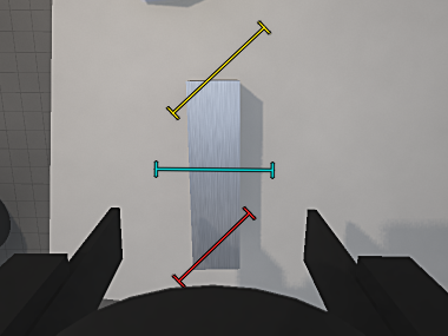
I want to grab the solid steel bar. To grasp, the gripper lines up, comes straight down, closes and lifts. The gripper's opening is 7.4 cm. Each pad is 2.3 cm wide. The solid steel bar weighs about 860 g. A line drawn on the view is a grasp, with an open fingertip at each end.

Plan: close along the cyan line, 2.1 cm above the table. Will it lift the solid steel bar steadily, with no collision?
Yes.
